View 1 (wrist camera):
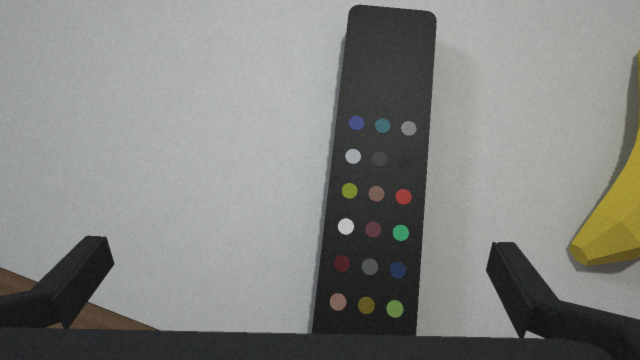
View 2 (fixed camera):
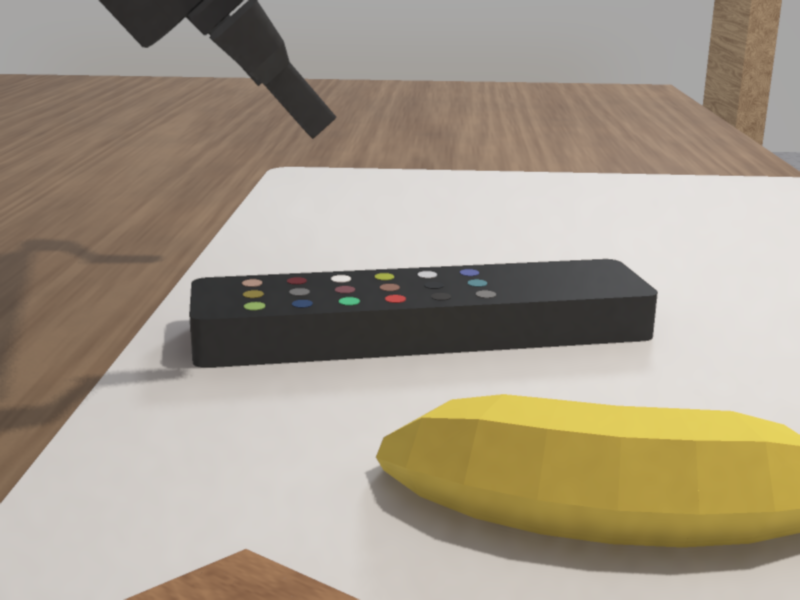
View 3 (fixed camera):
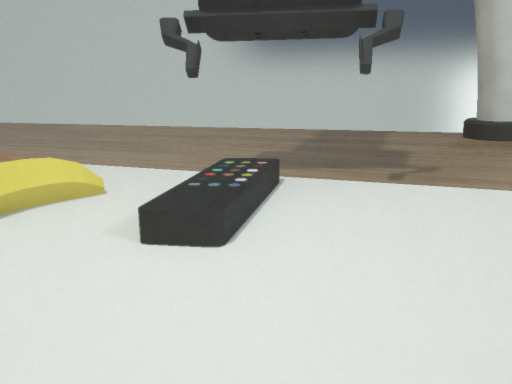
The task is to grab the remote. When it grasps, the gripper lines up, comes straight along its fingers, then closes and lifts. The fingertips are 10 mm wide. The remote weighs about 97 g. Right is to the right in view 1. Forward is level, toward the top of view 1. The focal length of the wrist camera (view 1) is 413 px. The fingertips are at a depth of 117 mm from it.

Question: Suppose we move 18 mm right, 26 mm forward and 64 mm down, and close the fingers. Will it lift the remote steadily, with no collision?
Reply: Yes.

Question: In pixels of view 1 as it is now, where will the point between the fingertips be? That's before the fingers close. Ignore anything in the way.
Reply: (349, 198)
